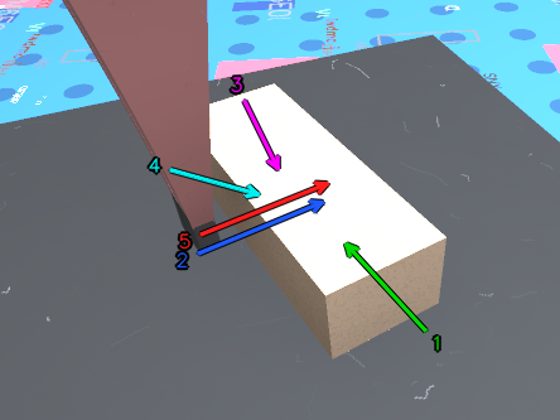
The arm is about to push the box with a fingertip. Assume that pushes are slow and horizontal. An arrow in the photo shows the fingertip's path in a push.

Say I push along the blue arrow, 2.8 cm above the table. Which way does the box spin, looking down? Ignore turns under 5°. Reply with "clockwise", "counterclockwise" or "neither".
counterclockwise
